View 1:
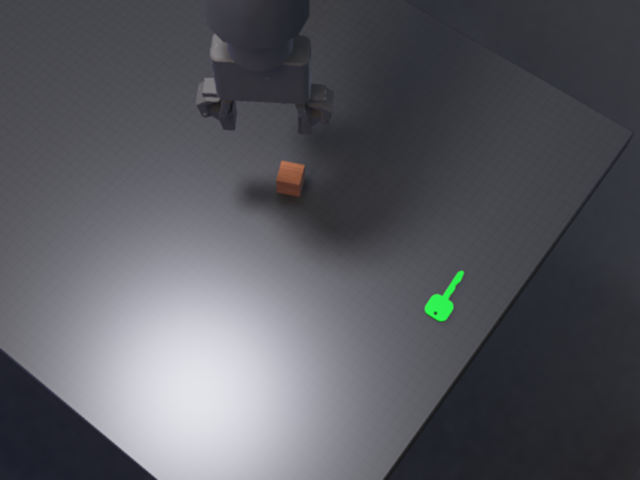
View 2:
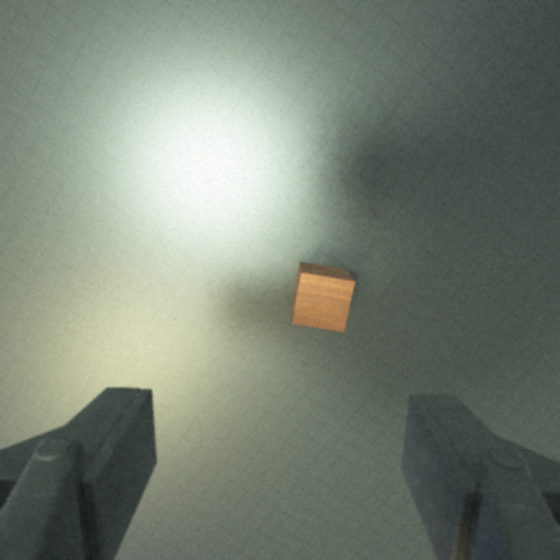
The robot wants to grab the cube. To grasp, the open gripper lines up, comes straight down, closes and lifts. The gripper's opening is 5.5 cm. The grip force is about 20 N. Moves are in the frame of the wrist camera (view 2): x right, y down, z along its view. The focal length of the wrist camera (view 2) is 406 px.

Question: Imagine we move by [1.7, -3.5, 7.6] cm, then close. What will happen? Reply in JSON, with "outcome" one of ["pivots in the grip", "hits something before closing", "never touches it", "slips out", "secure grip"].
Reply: {"outcome": "never touches it"}

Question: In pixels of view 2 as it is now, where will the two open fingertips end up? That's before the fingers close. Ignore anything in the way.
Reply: [254, 274] and [389, 277]

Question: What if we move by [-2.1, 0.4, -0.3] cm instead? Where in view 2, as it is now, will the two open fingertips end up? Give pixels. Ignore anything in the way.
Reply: [51, 449] and [309, 454]

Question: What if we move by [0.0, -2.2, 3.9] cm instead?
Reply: [193, 312] and [366, 315]

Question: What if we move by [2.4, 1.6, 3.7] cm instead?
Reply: [269, 433] and [445, 437]

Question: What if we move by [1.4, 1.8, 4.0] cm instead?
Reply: [238, 436] and [410, 440]

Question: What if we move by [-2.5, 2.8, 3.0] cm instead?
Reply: [102, 485] and [288, 489]

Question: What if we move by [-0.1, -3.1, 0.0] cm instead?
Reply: [151, 284] and [400, 289]

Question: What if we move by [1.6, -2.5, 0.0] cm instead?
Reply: [226, 313] and [475, 318]
